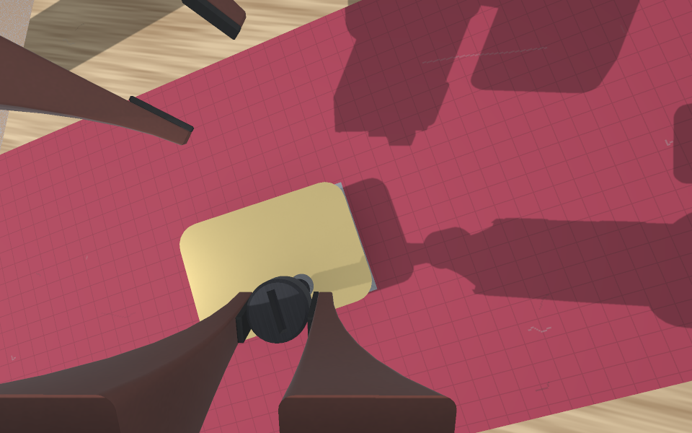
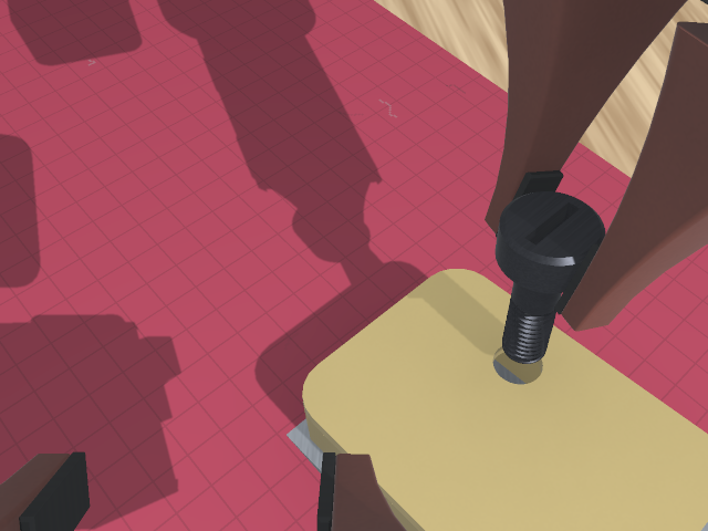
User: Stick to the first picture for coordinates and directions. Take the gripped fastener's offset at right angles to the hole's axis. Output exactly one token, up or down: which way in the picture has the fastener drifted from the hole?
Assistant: down
